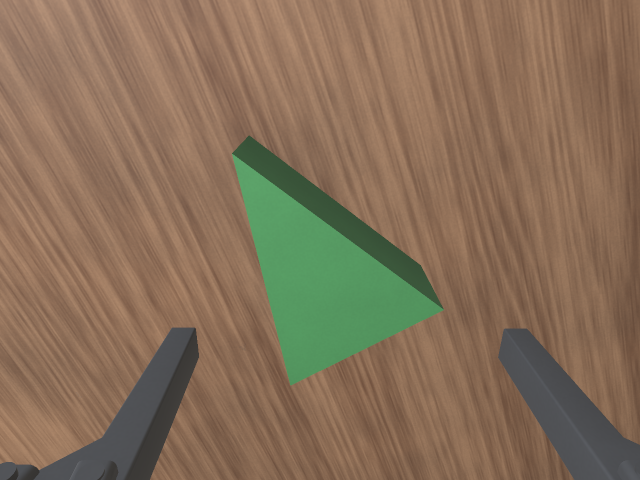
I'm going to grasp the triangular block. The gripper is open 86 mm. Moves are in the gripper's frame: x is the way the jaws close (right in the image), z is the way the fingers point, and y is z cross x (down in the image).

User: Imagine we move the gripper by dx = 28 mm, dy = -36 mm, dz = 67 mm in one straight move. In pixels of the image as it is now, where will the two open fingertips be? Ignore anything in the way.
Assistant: (302, 166) and (519, 167)

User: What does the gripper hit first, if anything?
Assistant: The triangular block

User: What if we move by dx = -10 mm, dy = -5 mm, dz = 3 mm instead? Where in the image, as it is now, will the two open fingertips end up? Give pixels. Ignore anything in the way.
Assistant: (162, 321) and (463, 322)
